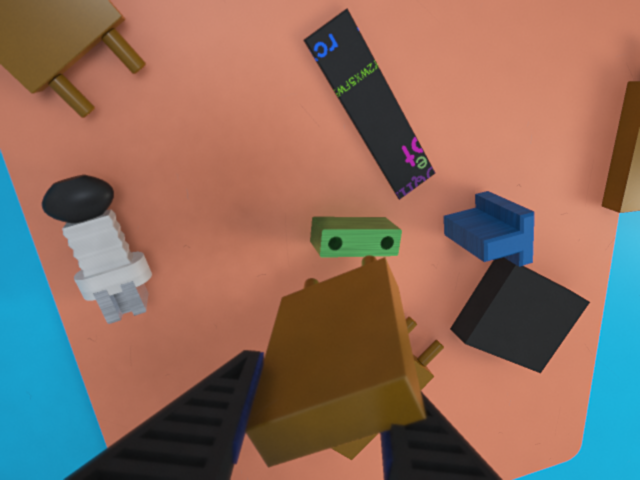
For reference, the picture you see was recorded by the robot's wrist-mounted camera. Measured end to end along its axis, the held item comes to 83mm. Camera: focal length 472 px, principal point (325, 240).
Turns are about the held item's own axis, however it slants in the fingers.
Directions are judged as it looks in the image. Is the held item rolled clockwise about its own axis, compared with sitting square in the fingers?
No
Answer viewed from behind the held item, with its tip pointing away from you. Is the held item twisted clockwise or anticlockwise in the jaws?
Anticlockwise
